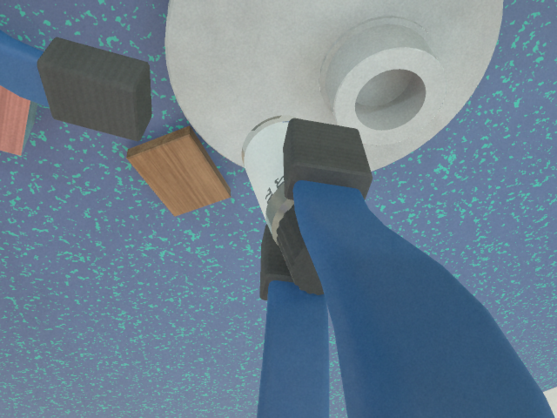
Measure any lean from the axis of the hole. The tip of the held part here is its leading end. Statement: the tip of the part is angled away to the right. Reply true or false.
false
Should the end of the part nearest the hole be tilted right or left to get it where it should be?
right
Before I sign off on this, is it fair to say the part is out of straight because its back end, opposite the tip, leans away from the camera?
No
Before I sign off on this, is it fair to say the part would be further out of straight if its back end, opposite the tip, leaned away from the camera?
No
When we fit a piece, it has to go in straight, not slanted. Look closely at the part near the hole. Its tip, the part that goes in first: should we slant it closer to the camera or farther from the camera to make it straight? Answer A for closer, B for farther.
A
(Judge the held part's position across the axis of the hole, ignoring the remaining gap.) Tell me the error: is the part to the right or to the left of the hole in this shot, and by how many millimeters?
To the left, 37 millimeters
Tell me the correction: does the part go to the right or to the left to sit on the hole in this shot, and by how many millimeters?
To the right, 37 millimeters
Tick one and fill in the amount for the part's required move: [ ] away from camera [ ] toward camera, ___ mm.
Away from camera, 13 mm
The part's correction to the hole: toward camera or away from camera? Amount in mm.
Away from camera, 13 mm.
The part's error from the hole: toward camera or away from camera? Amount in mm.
Toward camera, 13 mm.
